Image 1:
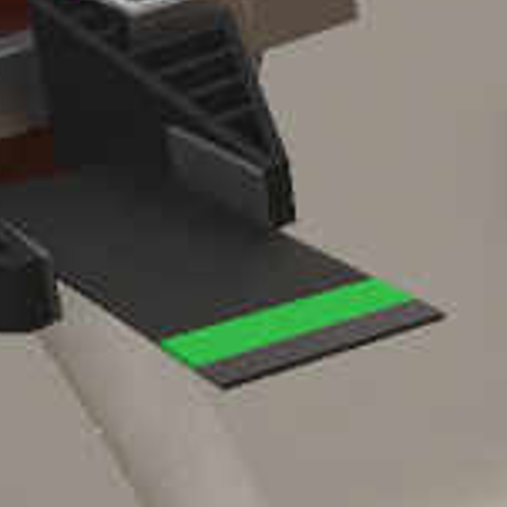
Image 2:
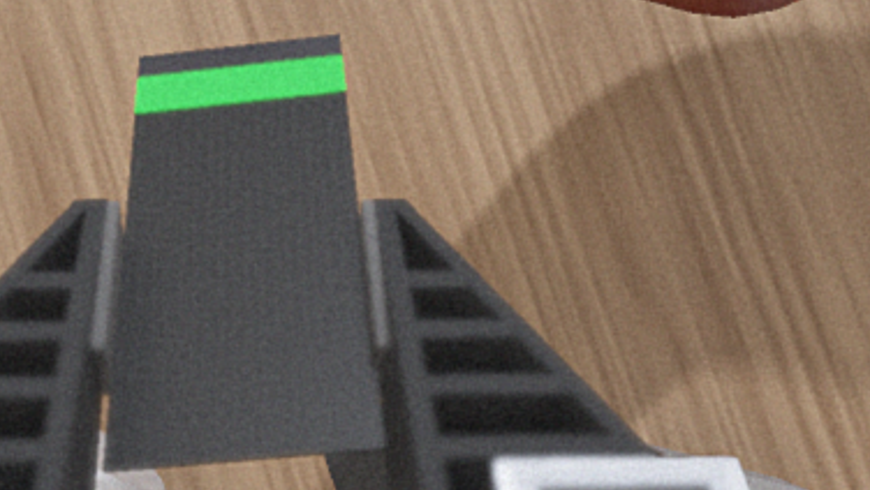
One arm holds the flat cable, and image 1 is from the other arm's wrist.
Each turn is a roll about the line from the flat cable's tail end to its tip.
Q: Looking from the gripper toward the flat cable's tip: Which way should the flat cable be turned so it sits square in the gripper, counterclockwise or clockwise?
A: Clockwise
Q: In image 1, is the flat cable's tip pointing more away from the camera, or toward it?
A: Toward
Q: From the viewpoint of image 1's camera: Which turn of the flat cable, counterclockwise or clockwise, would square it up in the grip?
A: Counterclockwise
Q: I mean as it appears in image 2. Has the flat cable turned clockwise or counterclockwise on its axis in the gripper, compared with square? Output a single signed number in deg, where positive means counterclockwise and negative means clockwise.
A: 8
